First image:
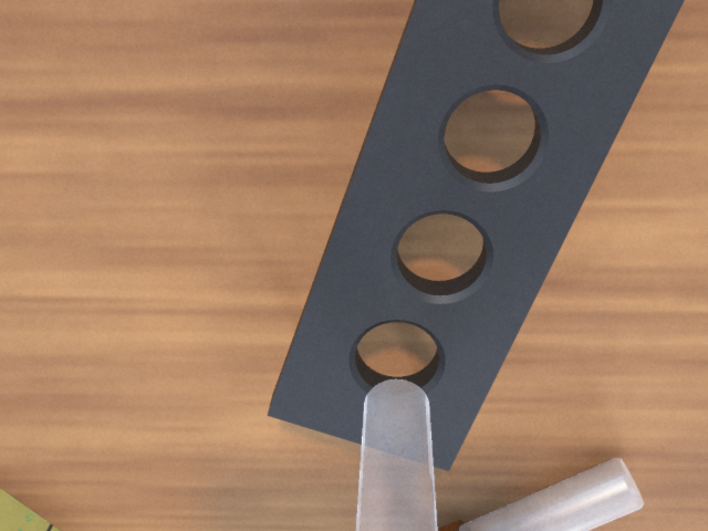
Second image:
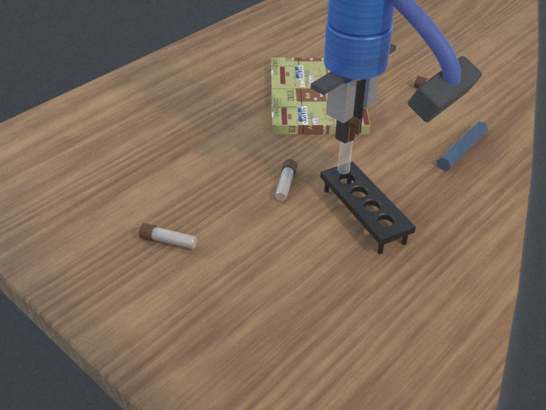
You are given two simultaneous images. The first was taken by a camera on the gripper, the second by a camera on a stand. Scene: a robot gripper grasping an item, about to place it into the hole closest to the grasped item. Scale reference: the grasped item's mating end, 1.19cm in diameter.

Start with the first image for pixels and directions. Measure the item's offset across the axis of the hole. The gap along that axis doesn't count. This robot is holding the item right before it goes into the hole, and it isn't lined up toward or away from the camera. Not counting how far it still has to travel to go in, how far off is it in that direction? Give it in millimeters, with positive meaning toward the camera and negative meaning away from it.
-5.1 mm
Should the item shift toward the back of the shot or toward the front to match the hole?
Toward the front
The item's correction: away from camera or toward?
Toward the camera.
